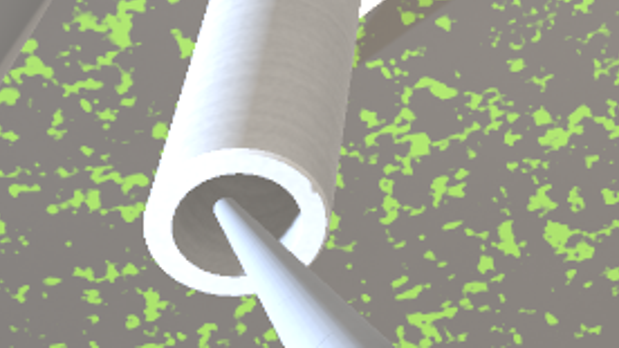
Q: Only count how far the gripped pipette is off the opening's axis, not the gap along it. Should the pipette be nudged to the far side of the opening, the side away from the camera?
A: Yes
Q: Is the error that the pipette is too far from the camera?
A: No
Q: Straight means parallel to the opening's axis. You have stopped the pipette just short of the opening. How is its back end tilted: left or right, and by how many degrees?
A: Right, 26°
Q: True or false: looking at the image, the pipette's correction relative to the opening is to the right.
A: True
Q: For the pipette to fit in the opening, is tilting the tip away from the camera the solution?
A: No
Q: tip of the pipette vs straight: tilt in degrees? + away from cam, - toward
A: +11°
